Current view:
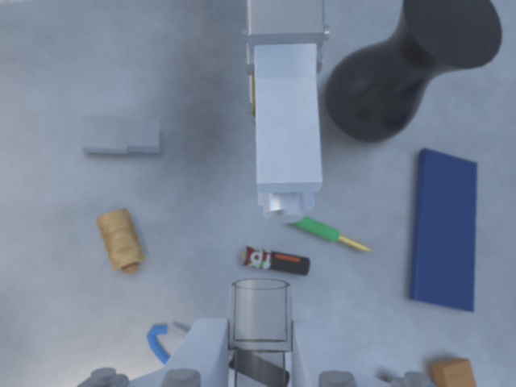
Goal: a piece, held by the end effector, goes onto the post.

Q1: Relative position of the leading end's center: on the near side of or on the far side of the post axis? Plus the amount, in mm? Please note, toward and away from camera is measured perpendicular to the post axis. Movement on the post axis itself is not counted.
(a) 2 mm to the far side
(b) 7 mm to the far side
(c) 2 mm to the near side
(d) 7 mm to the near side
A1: d

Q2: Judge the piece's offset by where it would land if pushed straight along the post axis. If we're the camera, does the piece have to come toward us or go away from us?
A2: away from us

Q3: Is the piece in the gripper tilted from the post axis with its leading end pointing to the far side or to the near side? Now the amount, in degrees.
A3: Far side, 5°

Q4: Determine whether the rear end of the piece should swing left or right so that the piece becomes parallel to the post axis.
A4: Right

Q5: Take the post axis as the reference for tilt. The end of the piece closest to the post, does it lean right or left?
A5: It leans right.

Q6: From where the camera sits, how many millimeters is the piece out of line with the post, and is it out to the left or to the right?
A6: 9 mm, to the left
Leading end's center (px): (260, 284)
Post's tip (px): (284, 219)
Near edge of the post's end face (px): (285, 214)
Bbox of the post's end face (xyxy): [268, 214, 302, 223]
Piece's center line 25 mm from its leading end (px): (260, 371)
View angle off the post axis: 76°
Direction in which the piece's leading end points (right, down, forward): [0.01, -0.92, 0.39]
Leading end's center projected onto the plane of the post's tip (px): (259, 214)
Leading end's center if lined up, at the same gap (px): (287, 286)
